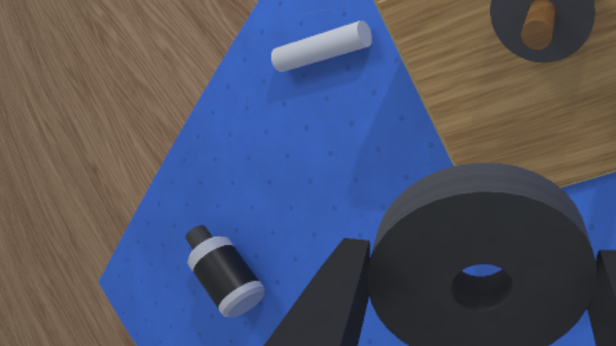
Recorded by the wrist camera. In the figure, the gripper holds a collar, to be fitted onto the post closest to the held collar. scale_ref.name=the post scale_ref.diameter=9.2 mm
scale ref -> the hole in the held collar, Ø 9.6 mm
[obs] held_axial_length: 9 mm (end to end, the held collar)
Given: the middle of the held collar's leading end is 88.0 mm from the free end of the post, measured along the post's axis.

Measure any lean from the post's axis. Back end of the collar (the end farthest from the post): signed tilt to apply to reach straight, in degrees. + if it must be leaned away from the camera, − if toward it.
6°
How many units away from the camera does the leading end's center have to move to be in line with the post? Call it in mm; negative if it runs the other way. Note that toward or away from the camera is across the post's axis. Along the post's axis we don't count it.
-8.3
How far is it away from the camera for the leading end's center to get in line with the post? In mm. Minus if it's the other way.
-8.3
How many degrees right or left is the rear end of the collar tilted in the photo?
11° right.
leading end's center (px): [481, 254]
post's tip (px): [536, 35]
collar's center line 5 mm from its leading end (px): [481, 272]
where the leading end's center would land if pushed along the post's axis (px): [534, 61]
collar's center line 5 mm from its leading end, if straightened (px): [475, 273]
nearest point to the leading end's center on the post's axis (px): [485, 214]
